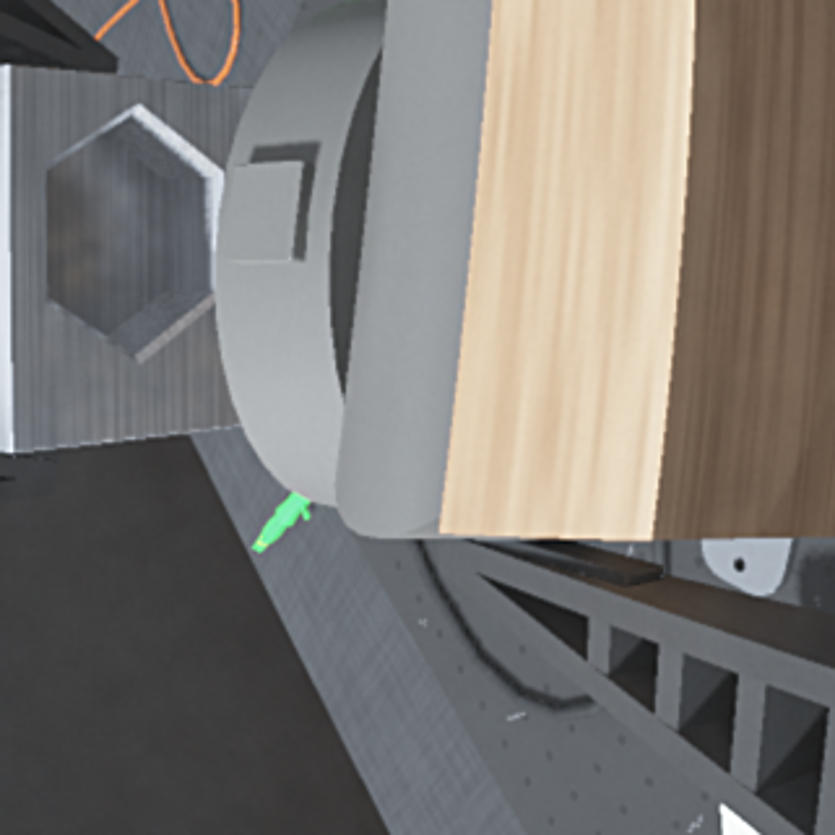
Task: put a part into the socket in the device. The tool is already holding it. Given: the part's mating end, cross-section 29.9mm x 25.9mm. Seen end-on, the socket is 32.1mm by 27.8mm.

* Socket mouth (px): (139, 233)
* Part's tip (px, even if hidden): (288, 251)
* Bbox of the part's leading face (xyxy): [220, 157, 351, 345]
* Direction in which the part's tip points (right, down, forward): [-0.65, -0.01, 0.76]
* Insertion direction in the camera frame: [-0.65, -0.01, 0.76]
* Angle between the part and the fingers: 17°
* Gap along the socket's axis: 24.2 mm
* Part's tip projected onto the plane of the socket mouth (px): (161, 251)
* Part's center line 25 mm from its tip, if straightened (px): (451, 250)

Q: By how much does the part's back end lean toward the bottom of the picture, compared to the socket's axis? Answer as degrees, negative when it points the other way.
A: 0

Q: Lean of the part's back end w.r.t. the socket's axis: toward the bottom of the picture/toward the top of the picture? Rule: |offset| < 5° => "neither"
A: neither

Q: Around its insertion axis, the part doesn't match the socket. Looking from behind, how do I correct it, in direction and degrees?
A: Counter-clockwise by 10°

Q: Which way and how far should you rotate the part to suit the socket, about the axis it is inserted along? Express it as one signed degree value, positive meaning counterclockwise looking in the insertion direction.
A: +10°

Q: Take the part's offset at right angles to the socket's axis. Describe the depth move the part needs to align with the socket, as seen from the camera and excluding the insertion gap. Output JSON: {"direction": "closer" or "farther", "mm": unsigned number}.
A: {"direction": "closer", "mm": 3.8}
